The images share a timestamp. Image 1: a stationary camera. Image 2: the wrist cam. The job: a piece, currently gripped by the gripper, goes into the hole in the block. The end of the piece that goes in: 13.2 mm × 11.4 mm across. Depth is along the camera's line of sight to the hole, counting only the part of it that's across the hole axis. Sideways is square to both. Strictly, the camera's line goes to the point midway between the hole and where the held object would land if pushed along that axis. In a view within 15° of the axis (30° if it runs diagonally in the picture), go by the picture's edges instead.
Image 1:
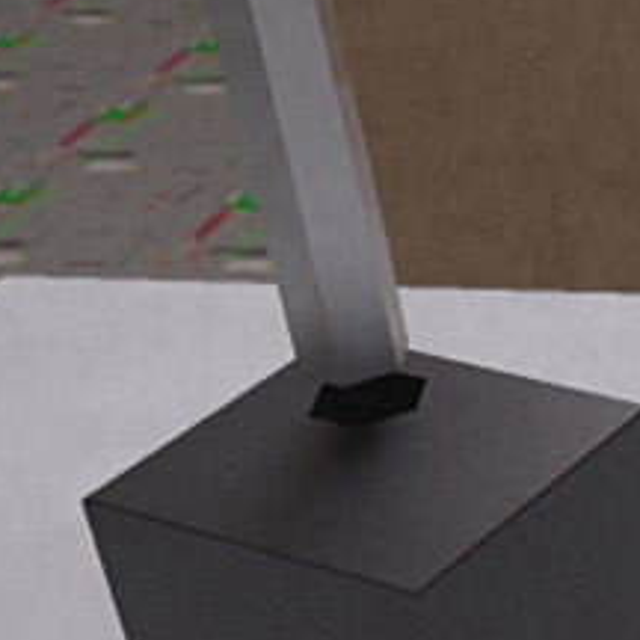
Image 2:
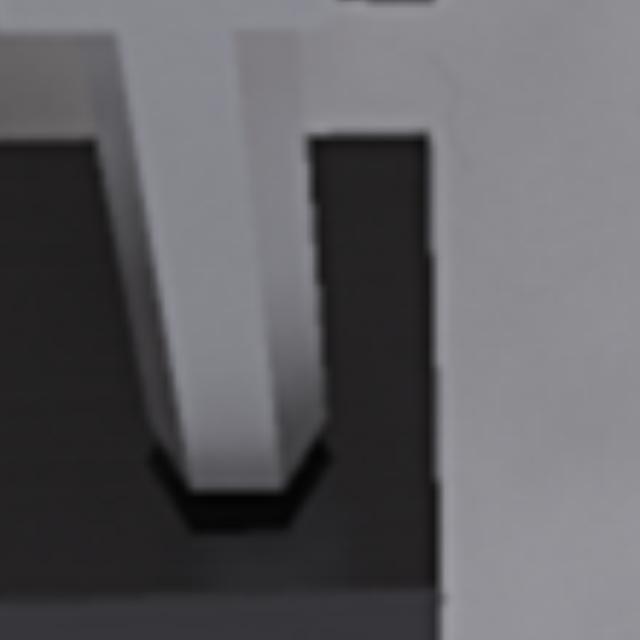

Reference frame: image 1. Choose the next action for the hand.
It's lined up and straight, so slide it straight in.
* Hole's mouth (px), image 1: (368, 397)
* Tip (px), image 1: (356, 363)
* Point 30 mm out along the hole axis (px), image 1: (313, 165)
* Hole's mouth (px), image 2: (240, 459)
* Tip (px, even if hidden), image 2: (238, 424)
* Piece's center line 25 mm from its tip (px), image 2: (216, 254)
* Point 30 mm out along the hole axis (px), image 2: (213, 259)
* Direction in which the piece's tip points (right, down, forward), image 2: [-0.01, 0.45, 0.89]
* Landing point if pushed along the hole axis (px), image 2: (242, 453)
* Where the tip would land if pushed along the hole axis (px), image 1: (364, 399)

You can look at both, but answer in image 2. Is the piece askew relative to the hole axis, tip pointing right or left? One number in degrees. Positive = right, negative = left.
0
